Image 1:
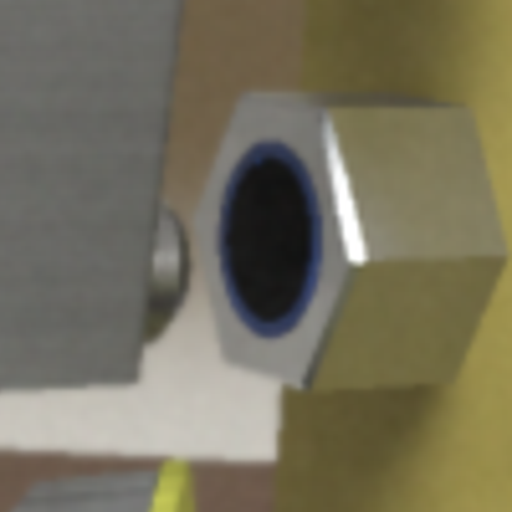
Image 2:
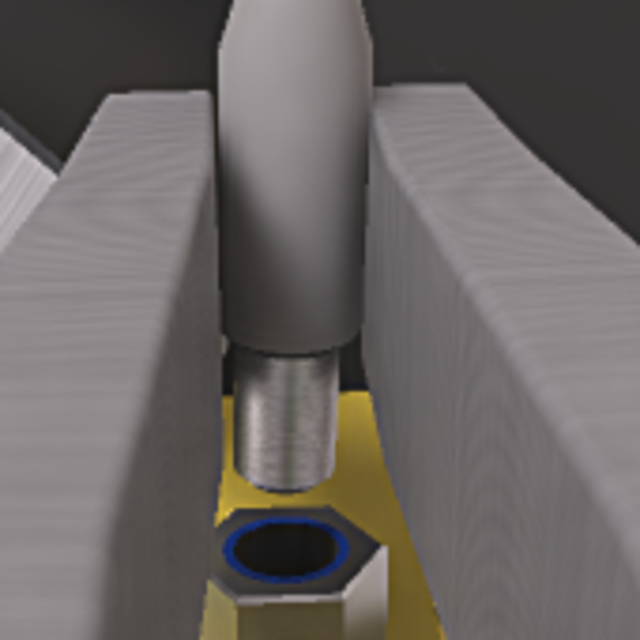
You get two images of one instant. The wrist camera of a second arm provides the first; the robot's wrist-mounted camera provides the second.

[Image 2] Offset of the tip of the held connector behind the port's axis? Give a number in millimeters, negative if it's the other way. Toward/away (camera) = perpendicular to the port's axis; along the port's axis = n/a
1.2

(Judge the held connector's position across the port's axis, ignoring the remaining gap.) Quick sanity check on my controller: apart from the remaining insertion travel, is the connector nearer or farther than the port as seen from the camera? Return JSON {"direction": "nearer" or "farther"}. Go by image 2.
{"direction": "farther"}

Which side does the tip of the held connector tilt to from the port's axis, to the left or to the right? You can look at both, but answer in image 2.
Left

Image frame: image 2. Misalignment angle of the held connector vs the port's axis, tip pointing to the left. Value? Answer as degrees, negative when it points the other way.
2

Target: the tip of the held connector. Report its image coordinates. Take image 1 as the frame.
(164, 265)

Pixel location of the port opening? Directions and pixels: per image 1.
(269, 239)

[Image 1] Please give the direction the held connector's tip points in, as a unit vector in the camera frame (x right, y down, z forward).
[0.80, 0.06, 0.60]

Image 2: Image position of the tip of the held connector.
(283, 477)

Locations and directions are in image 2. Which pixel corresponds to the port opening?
(286, 549)

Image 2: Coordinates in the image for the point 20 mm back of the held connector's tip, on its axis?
(290, 252)

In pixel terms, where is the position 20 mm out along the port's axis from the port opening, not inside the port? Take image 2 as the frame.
(282, 332)

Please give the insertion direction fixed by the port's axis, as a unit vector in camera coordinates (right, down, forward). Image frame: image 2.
[0.03, 0.94, 0.33]

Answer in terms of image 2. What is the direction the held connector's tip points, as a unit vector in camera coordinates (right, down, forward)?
[-0.01, 0.94, 0.33]

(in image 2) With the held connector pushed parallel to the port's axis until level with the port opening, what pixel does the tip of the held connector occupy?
(284, 541)

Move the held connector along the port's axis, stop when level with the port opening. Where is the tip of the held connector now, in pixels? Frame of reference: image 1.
(268, 262)
